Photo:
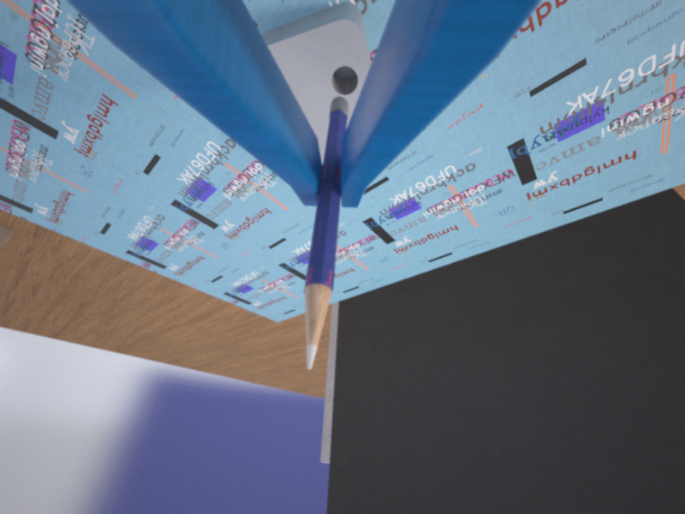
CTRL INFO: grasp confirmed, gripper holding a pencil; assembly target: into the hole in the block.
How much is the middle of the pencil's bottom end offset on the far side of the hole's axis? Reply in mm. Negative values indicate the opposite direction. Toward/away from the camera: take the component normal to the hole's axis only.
0.6
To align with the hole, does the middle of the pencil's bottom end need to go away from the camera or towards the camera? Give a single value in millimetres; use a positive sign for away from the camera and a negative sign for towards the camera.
-0.6
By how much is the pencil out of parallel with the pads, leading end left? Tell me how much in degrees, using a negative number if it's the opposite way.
-1
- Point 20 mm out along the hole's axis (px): (343, 95)
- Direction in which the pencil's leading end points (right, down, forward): [0.05, -0.81, 0.58]
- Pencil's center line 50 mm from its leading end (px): (333, 155)
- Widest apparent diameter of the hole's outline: 29 px
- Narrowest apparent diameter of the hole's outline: 26 px
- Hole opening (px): (344, 81)
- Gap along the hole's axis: 30.8 mm
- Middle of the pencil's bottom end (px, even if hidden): (339, 105)
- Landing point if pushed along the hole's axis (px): (342, 81)
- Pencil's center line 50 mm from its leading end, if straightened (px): (334, 156)
